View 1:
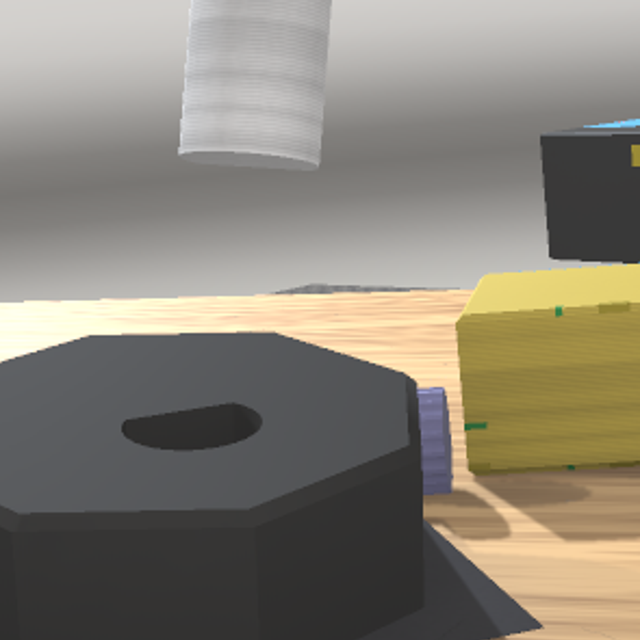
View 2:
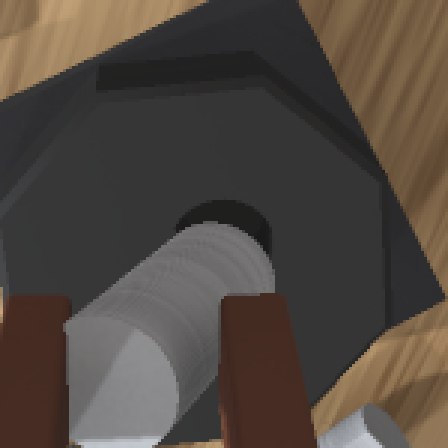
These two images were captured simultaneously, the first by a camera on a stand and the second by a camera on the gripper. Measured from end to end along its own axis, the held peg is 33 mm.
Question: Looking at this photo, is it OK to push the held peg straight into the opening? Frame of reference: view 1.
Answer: No. Swing the held peg's rear end 6.9° to the left and 20.9° toward the viewer, pivoting on its leading end. Turn it 27.7° anticlockwise, as seen from its rear end. Shift the held peg 7 mm to the left and 2 mm toward the viewer. Then push it straight in.
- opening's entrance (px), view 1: (192, 424)
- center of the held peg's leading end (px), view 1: (249, 161)
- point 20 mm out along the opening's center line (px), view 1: (183, 244)
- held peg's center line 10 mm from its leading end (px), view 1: (256, 66)
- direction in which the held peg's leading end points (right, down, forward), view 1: [-0.07, 1.00, -0.05]
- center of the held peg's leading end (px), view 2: (215, 281)
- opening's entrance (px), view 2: (222, 249)
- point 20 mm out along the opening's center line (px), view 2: (232, 306)
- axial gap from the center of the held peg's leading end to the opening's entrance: 28 mm
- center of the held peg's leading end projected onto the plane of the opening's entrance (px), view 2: (202, 204)
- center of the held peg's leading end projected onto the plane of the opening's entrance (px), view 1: (259, 415)

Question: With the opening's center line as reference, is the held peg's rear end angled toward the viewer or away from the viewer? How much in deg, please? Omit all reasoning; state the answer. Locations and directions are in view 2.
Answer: 7.5° toward

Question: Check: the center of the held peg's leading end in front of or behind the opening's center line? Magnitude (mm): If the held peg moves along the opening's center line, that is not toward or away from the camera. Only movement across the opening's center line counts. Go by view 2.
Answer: 7 mm in front

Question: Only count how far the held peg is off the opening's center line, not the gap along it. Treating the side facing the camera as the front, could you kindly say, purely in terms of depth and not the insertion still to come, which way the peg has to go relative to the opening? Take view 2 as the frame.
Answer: Toward the back
